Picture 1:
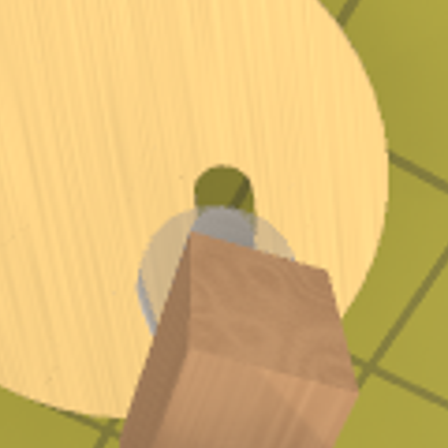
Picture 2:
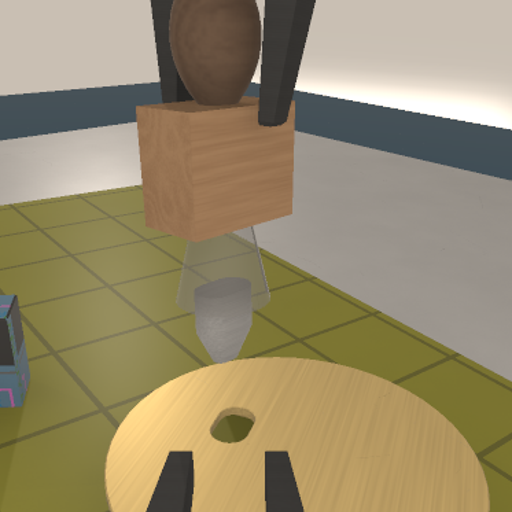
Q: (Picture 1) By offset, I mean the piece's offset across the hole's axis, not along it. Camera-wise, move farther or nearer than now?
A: Farther

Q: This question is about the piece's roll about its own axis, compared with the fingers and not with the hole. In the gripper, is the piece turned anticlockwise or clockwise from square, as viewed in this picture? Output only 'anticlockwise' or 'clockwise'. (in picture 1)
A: clockwise

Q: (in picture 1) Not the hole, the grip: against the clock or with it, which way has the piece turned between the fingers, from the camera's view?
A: with

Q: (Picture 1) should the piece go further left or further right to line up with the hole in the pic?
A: further right

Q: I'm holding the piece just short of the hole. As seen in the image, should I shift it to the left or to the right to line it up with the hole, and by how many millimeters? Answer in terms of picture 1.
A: To the right, 1 mm

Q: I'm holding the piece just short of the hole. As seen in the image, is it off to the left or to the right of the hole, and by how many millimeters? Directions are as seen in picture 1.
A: To the left, 1 mm

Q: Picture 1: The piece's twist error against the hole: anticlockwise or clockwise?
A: The twist error is clockwise.

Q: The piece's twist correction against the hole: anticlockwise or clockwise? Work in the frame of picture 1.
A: The twist correction is anticlockwise.

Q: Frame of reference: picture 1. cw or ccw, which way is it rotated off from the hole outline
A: cw

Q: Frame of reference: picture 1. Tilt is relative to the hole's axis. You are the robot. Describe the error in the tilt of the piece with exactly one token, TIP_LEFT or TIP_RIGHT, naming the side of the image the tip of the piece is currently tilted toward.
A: TIP_LEFT

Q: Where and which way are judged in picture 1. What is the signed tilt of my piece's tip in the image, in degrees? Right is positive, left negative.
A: -4°

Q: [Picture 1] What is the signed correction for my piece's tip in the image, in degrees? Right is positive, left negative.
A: 4°
